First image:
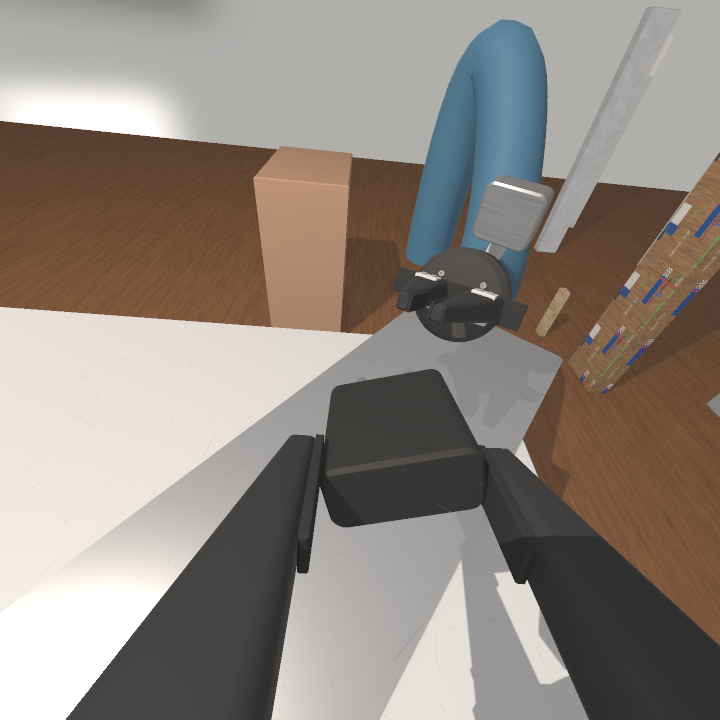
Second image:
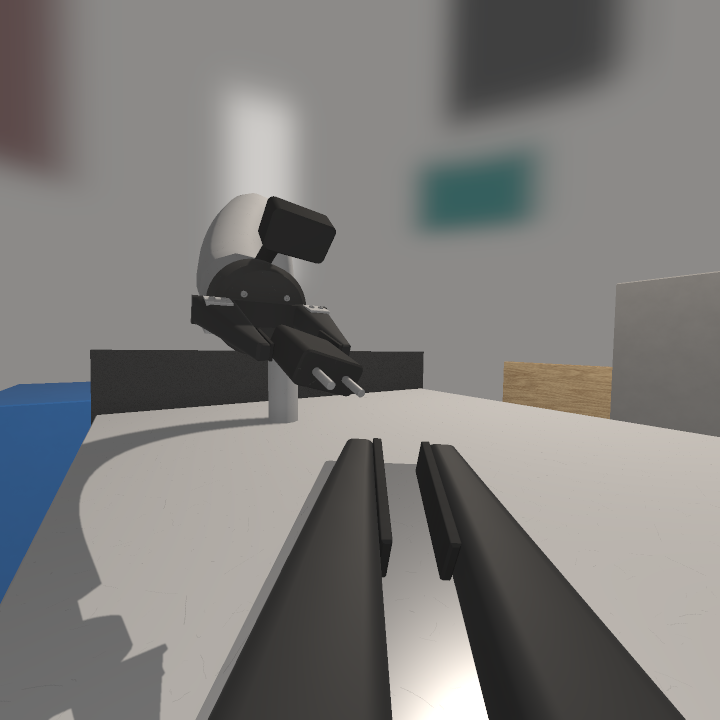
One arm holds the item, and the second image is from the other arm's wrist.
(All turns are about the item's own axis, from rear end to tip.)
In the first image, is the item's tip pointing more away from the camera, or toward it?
away

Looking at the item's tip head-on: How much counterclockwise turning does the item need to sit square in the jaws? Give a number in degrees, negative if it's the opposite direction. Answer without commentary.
16

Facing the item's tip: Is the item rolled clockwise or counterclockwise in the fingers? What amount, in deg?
clockwise, 16°

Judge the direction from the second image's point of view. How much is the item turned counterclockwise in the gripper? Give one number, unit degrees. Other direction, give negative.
-16
